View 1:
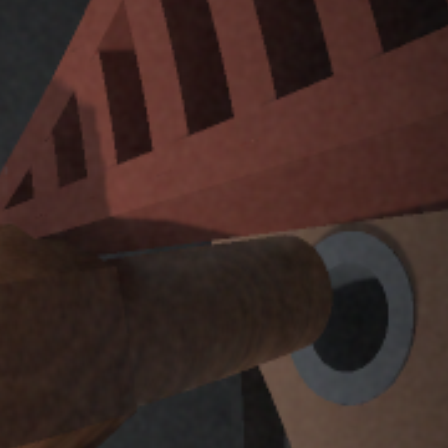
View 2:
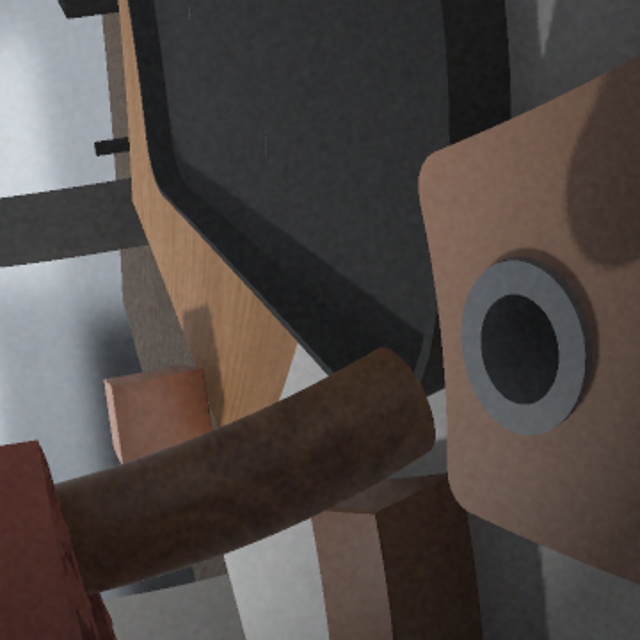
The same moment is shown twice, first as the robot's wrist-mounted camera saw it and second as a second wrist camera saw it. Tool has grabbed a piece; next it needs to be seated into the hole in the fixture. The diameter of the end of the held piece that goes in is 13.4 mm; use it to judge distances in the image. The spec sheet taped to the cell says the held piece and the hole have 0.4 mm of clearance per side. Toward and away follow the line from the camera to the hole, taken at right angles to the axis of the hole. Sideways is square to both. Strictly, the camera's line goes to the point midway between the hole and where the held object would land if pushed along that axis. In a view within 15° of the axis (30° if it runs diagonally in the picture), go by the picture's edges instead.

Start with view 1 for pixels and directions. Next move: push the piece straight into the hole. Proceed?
Not yet. Swing the piece's rear end 13° up in the image and 5° away from the camera, pivoting on its tip. Move the piece 0.9 mm toward the camera. Then push it straight in.
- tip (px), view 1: [288, 292]
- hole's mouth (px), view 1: [347, 317]
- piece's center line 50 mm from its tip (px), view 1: [22, 355]
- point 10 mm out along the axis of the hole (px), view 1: [319, 305]
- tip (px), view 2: [402, 400]
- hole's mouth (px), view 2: [517, 350]
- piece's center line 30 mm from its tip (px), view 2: [139, 520]
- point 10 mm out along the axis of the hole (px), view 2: [461, 381]
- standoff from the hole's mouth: 18.4 mm
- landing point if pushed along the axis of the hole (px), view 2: [514, 344]
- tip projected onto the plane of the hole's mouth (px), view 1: [342, 314]
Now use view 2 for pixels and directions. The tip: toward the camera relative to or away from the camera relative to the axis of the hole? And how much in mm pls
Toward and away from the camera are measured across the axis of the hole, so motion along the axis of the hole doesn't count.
away, 0.1 mm
